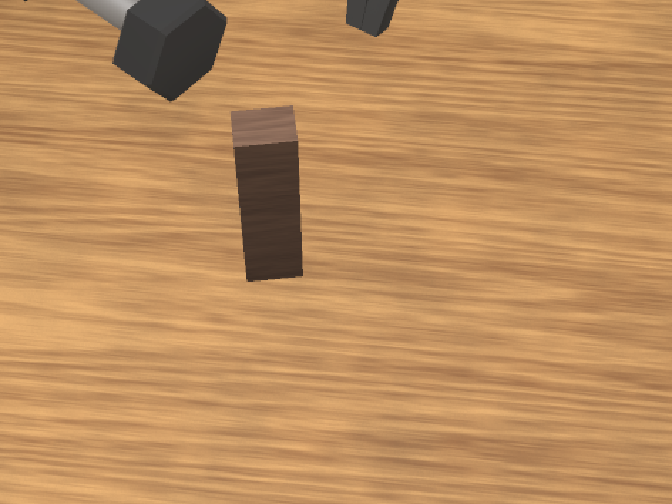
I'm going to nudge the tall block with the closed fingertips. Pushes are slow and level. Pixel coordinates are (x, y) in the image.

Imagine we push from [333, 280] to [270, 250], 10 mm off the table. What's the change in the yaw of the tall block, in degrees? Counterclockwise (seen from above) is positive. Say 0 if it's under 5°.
0
